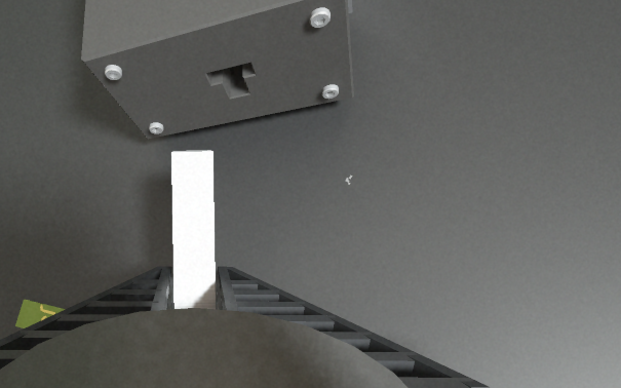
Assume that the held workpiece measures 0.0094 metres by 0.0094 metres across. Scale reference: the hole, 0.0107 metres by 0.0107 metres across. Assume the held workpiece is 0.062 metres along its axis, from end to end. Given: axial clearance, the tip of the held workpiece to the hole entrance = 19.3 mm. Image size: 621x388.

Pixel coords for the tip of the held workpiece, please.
(192, 155)

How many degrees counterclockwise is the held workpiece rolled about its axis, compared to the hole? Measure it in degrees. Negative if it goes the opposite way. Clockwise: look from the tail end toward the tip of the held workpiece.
-20

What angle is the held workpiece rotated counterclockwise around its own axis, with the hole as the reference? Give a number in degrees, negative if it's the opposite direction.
-20

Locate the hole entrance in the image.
(234, 83)

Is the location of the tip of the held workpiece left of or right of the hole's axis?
Left

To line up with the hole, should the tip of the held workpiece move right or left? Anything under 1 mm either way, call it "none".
Right

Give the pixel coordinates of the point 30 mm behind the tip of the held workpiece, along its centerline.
(194, 281)

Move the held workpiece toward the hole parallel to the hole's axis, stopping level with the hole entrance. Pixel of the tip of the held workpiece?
(193, 85)

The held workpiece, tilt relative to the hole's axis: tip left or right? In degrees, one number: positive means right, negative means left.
-1

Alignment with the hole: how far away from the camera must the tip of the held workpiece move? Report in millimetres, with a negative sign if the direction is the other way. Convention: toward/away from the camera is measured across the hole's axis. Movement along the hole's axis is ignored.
-0.5

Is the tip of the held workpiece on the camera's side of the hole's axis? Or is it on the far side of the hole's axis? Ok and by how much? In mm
Far side, 0.5 mm

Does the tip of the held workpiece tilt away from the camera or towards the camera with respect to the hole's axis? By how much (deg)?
Towards, 14°

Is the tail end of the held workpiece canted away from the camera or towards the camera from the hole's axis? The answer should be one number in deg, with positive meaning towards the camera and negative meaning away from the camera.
-14

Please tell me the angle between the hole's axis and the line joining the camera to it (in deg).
53°
